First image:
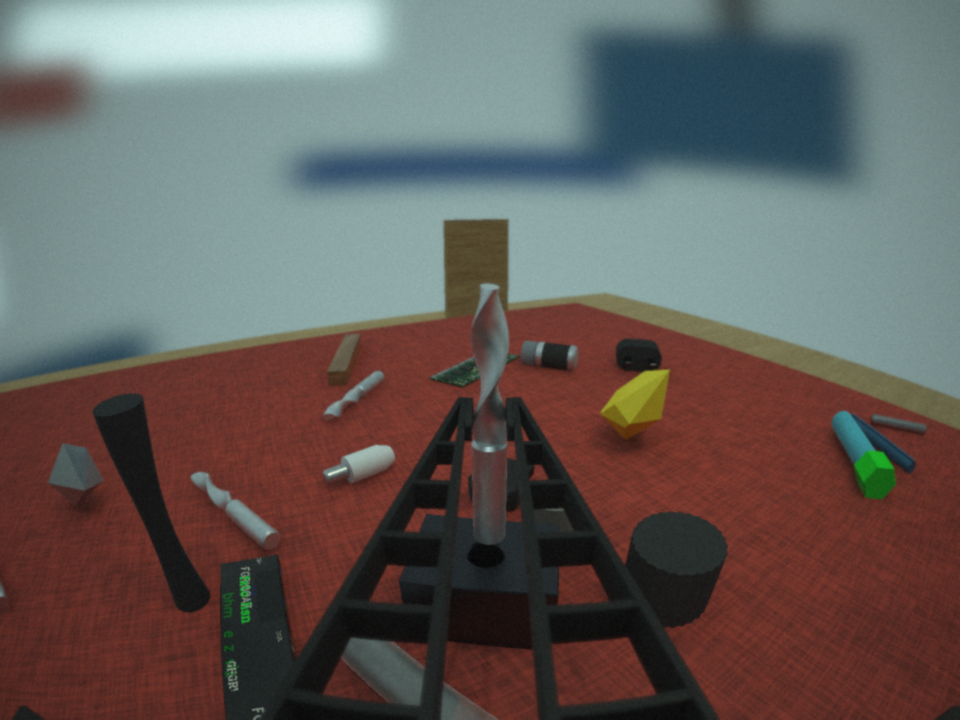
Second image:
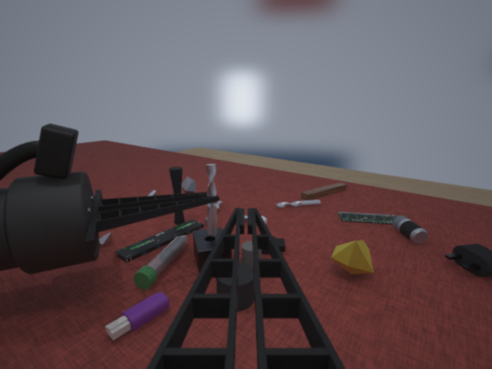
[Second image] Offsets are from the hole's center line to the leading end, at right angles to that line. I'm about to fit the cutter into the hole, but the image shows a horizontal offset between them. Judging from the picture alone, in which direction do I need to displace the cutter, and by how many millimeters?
Left, 3 mm.
